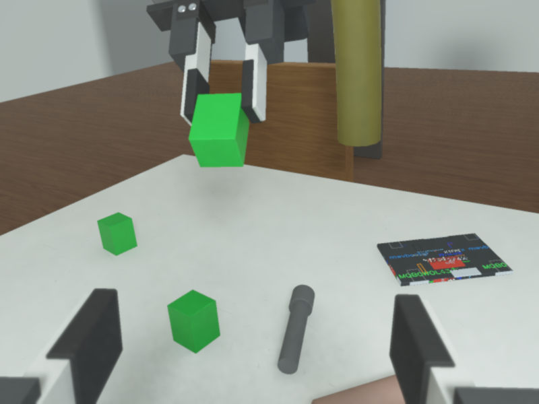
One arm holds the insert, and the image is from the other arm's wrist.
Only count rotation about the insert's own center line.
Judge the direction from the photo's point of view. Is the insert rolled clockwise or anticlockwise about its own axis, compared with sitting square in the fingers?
Clockwise
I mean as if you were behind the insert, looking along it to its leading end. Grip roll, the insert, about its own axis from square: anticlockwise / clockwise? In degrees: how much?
Anticlockwise, 8°
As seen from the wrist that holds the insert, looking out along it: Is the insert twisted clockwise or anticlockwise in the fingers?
Anticlockwise
